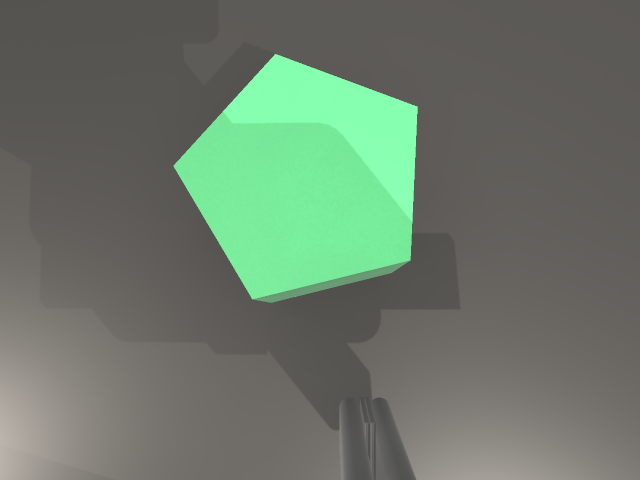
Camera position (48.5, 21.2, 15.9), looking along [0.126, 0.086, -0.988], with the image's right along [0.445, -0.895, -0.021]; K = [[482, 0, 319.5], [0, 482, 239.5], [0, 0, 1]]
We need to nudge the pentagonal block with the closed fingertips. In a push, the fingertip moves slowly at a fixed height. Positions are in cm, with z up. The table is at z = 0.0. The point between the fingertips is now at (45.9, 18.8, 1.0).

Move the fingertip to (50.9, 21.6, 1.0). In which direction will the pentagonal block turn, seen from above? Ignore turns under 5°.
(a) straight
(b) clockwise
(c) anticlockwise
c
